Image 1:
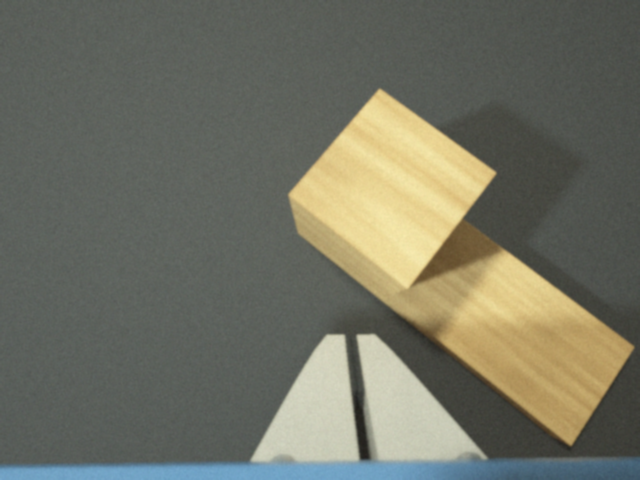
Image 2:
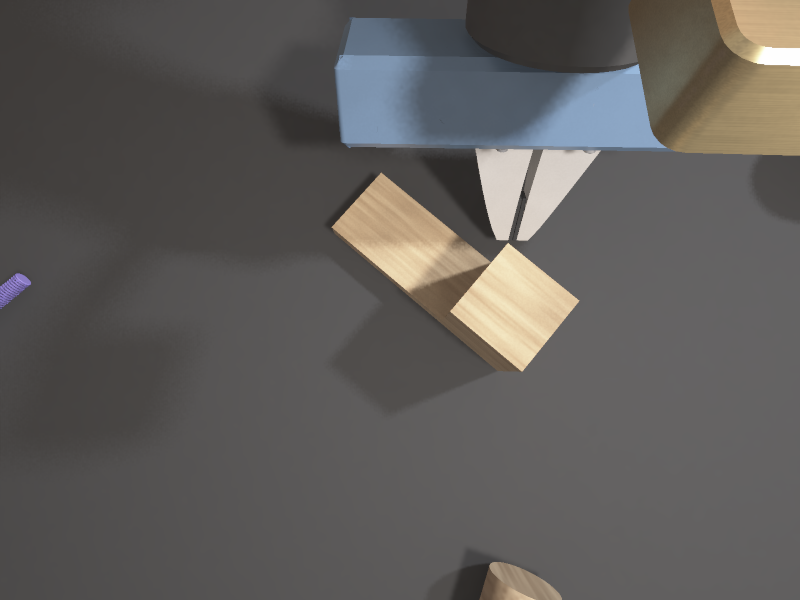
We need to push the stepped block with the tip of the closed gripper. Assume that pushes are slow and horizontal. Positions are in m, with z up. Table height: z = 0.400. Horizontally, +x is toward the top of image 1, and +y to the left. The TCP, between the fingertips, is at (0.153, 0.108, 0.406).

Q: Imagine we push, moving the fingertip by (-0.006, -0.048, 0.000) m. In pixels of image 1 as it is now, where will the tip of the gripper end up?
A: (495, 359)

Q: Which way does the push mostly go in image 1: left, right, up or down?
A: right

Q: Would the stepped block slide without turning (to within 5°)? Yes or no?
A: No
